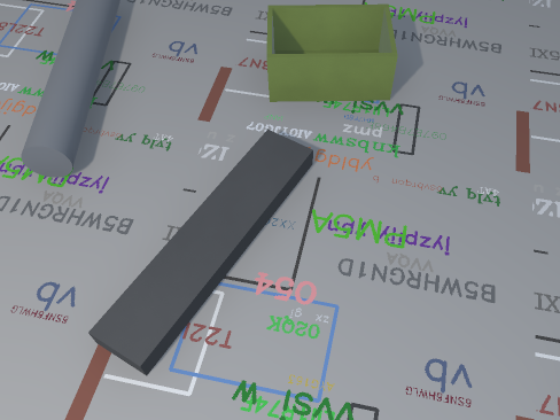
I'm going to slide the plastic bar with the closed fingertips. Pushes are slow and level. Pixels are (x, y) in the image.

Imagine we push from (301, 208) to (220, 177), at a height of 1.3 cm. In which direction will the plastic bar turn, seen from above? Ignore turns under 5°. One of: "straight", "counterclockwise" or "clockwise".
counterclockwise
